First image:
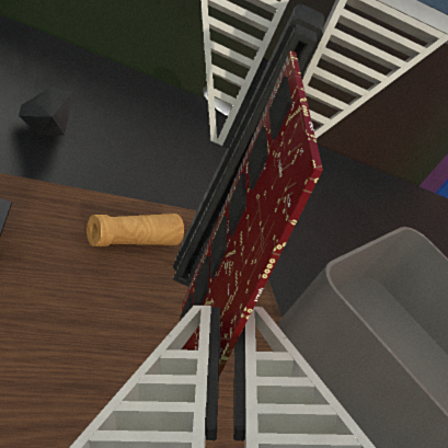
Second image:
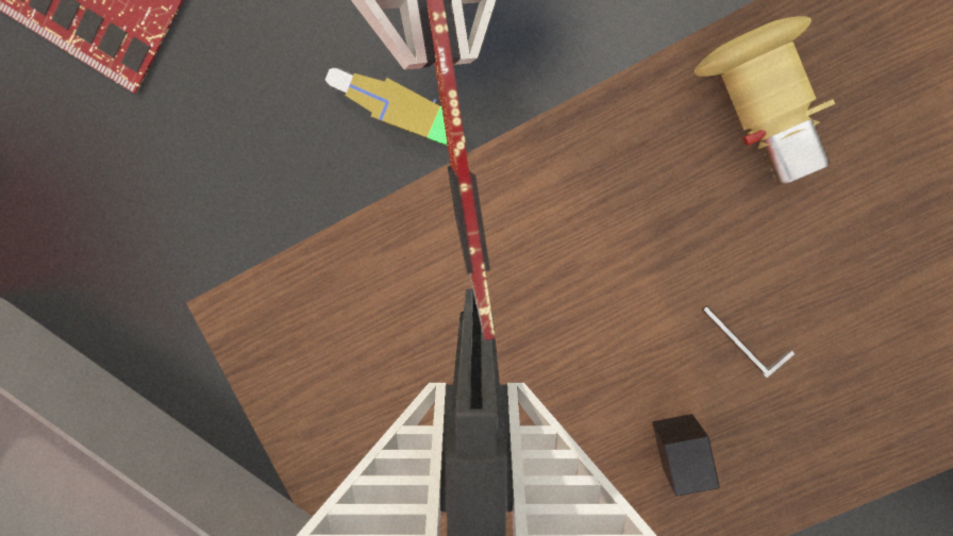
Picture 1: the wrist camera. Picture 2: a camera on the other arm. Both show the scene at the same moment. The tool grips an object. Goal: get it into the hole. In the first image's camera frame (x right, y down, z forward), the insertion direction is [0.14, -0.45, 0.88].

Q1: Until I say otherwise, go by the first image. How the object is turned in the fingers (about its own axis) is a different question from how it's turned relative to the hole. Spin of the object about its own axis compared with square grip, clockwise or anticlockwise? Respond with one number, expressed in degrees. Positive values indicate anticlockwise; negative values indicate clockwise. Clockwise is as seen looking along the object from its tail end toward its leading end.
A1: -19
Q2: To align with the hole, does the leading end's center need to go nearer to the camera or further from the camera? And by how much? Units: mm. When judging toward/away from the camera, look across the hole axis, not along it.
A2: Further, 1 mm
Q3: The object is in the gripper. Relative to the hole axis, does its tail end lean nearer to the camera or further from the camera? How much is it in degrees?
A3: Further, 1°
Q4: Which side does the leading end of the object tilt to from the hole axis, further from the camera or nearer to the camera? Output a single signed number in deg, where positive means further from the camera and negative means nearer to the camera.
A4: -1
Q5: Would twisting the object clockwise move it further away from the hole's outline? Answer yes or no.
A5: No
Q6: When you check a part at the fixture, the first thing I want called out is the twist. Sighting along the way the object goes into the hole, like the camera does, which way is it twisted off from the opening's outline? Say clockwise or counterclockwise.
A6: counterclockwise
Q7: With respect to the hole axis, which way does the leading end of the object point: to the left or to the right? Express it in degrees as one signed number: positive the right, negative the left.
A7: -9
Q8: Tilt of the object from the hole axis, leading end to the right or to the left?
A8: Left
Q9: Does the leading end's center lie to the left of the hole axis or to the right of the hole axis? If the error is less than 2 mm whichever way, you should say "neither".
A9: neither
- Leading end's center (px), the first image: [233, 190]
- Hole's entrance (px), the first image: [236, 173]
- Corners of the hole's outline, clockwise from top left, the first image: [295, 47], [302, 50], [188, 277], [182, 274]
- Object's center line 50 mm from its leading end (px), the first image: [232, 314]
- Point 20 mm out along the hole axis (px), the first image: [226, 207]
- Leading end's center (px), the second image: [475, 283]
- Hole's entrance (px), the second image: [476, 331]
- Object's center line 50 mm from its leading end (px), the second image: [437, 44]
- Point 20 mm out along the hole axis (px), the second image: [476, 241]
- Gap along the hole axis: 11 mm
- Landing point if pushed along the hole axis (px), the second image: [475, 332]
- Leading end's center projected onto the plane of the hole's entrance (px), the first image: [238, 172]
